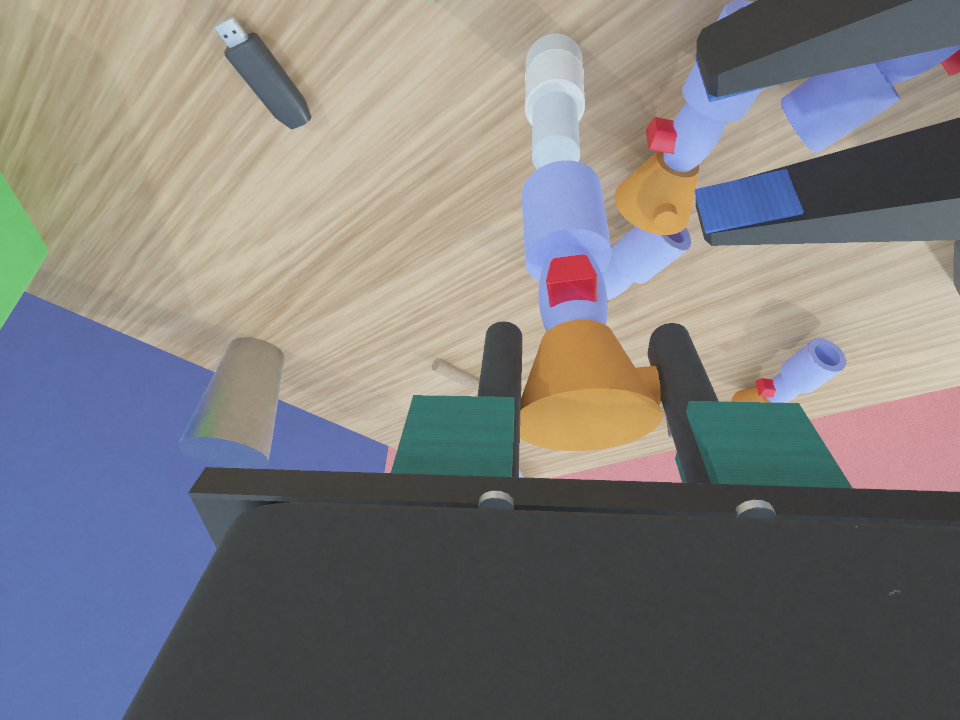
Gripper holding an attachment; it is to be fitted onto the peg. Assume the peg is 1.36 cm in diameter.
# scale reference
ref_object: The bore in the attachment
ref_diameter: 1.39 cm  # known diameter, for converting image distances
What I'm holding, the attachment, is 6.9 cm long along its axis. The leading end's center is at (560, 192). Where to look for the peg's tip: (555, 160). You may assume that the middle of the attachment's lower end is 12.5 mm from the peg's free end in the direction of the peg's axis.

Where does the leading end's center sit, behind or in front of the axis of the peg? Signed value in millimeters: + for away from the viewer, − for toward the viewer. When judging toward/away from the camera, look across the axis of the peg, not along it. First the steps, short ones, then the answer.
Leading end at (560, 192), peg at (555, 160)
Gap along the axis ≈ 12.5 mm
Pushed straight on, it lands at (560, 162)
Its miss has a component of 1.5 px away from the viewer
Scale that way ≈ 2.95 px/mm
Offset = 1.5 / 2.95 = 0.5 mm
Answer: 0.5
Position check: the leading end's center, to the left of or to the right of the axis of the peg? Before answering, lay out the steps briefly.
Leading end at (560, 192), peg at (555, 160)
Gap along the axis ≈ 12.5 mm
Pushed straight on, it lands at (560, 162)
Its miss has a component of 4.1 px to the right
Scale that way ≈ 3.57 px/mm
Offset = 4.1 / 3.57 = 1.1 mm
Answer: Right
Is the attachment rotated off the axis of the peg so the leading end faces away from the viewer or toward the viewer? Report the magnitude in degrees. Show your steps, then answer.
If it were straight, the attachment would be seen about 41° from end-on
It's seen about 42° from end-on
Its rear end leans 42 - 41 = 1° away from the viewer, so its leading end points toward the viewer
Answer: Toward, 1°
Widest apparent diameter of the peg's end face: 34 px
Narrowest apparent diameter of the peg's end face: 28 px
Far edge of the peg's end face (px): (556, 174)
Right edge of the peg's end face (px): (573, 159)
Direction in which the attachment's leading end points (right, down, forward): [0.00, -0.86, 0.51]
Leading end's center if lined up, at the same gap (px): (556, 191)
